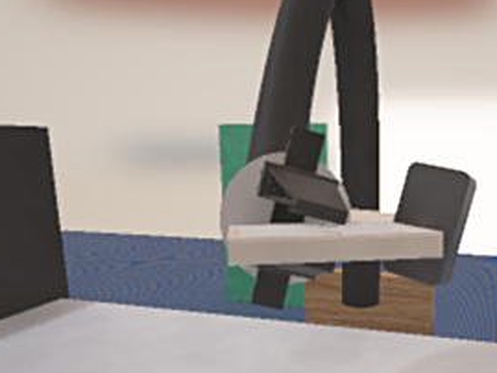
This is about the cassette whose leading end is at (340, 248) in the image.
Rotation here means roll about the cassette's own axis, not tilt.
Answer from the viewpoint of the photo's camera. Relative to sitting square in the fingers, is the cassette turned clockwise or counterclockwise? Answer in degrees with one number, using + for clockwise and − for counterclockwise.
-15.4
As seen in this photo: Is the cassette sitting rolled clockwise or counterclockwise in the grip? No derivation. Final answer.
Counterclockwise
